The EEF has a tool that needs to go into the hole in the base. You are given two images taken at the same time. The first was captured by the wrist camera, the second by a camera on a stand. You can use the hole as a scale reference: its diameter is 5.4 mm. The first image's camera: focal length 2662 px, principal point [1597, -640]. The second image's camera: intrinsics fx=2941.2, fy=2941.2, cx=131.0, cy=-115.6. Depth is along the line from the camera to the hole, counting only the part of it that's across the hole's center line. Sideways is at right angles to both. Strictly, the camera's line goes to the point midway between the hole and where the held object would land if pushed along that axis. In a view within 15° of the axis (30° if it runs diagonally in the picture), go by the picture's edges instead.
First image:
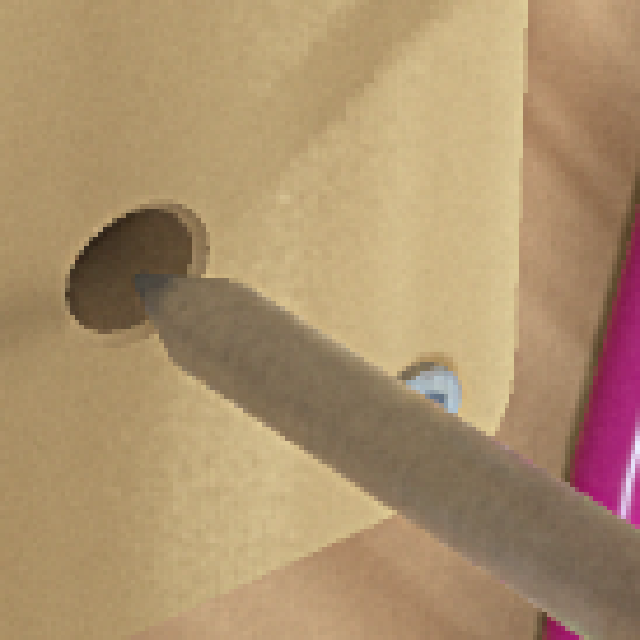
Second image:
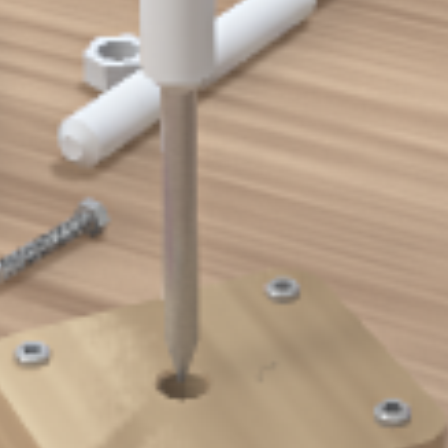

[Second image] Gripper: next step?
It's lined up and straight, so guide it straight in.
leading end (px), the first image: [139, 278]
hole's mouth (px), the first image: [136, 274]
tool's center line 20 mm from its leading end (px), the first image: [408, 451]
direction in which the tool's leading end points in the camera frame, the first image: [-0.82, -0.15, 0.55]
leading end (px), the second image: [182, 381]
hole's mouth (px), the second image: [183, 383]
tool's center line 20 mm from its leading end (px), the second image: [180, 225]
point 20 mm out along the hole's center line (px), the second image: [180, 227]
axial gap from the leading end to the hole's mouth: 0.2 mm
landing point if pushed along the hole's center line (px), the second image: [182, 382]
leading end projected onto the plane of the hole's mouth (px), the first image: [137, 277]
